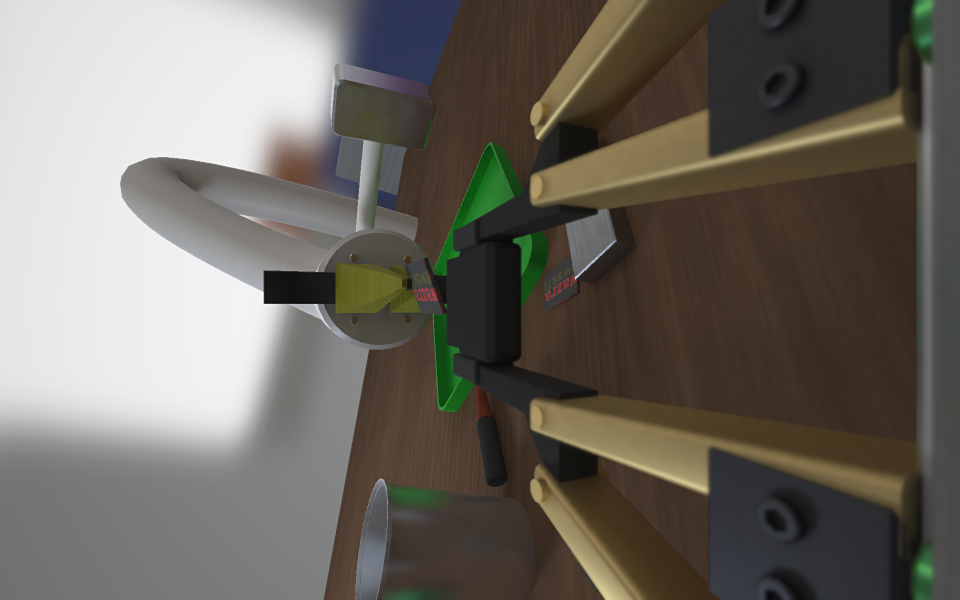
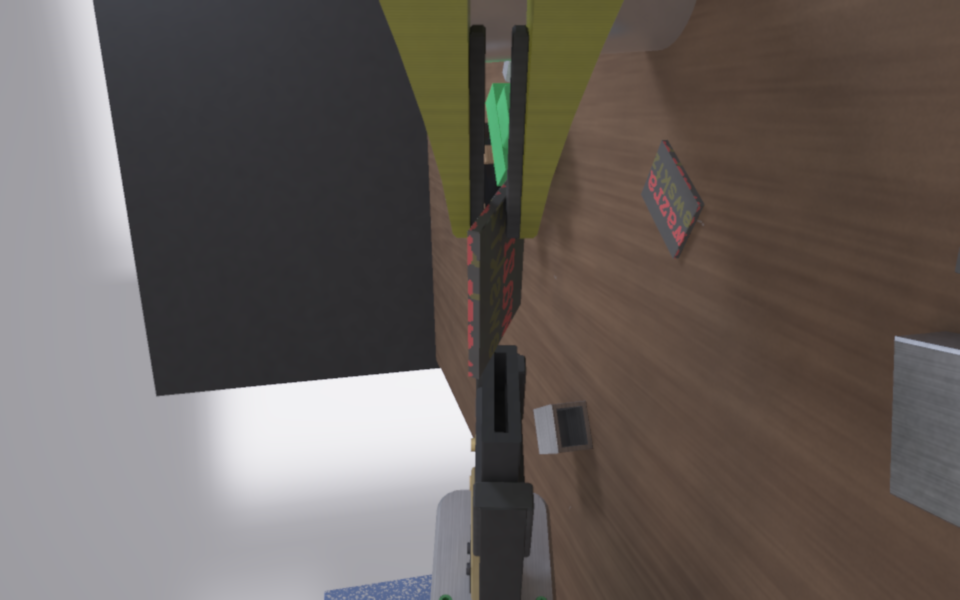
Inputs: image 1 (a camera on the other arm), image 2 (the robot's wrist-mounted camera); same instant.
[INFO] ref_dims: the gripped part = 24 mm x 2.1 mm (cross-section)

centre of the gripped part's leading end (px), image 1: (435, 286)
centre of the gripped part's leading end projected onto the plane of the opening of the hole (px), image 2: (494, 411)
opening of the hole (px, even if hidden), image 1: (457, 302)
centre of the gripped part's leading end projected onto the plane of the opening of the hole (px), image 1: (453, 284)
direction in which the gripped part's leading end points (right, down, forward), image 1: [0.41, 0.00, -0.91]
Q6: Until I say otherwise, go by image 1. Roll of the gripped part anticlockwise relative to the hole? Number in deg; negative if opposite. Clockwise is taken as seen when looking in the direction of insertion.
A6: -20.7
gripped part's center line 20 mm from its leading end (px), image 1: (421, 287)
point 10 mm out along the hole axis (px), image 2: (501, 357)
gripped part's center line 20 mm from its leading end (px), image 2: (498, 254)
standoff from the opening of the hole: 21.0 mm
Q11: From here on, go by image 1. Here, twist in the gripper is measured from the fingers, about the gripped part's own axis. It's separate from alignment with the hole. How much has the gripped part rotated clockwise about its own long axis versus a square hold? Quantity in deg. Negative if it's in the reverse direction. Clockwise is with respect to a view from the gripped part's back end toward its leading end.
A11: +20.7
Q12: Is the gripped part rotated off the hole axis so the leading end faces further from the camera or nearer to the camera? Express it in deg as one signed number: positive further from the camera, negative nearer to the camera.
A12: 0.0
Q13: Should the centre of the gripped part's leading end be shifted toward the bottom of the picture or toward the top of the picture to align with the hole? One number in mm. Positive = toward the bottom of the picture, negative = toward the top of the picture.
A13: +6.6
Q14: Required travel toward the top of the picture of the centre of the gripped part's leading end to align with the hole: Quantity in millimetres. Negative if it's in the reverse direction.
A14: -6.6
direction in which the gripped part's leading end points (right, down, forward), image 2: [0.00, 0.78, 0.62]
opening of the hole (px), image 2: (500, 389)
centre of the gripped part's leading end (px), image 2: (496, 338)
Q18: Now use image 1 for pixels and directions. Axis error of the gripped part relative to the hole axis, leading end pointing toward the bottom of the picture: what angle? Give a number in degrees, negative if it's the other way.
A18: 0.0
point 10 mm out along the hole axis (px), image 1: (447, 302)
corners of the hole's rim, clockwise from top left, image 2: (493, 352), (506, 352), (508, 432), (494, 432)
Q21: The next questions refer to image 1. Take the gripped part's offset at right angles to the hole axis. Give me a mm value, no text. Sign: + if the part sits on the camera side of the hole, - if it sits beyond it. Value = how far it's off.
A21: 1.0
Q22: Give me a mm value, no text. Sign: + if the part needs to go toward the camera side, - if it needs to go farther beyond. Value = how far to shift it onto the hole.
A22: -1.0
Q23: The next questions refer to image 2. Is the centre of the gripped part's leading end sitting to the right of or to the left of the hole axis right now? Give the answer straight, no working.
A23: left
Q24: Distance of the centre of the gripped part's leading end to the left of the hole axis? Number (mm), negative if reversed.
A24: +1.2
